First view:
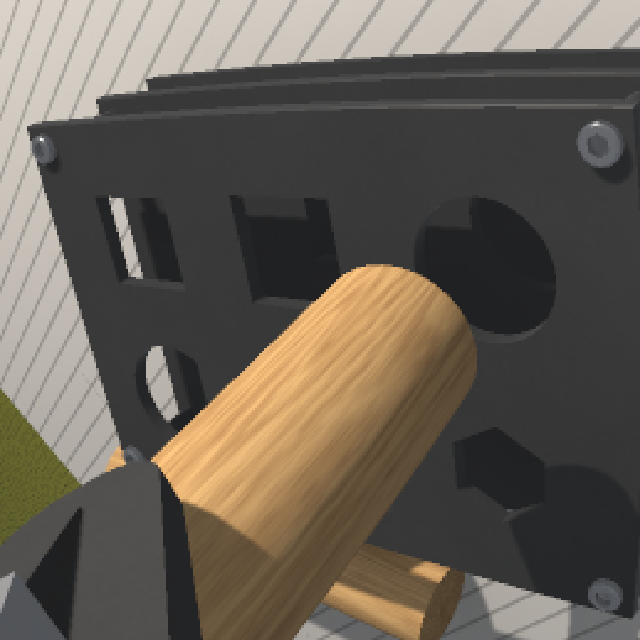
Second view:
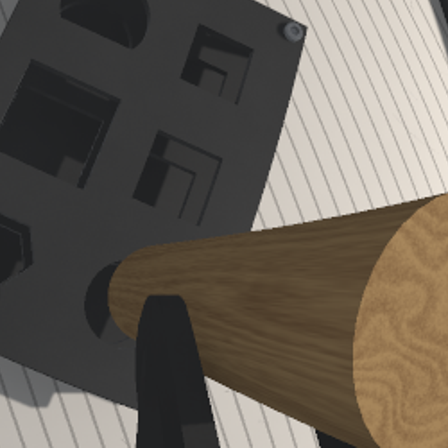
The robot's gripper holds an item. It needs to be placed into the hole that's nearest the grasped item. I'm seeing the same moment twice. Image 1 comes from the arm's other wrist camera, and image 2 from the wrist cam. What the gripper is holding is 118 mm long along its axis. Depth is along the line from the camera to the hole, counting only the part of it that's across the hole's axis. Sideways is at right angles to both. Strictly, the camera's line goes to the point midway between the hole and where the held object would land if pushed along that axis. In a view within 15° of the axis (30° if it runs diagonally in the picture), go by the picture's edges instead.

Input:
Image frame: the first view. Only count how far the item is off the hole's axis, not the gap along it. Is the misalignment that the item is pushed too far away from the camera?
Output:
Yes

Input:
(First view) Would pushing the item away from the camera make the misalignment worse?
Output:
Yes

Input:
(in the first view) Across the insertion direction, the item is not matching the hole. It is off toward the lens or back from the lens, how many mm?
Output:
Back from the lens, 2.1 mm.

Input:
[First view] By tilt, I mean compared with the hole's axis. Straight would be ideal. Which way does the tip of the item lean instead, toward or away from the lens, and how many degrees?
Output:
Away from the lens, 2°

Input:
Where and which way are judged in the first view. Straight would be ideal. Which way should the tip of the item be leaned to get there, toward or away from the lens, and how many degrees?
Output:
Toward the lens, 2°

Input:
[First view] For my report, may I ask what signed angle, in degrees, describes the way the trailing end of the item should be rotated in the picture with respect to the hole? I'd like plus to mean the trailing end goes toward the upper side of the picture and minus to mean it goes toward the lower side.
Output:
+5°

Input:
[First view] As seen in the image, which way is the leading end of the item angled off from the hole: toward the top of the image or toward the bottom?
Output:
top

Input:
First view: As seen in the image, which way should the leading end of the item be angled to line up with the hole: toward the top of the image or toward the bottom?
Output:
bottom
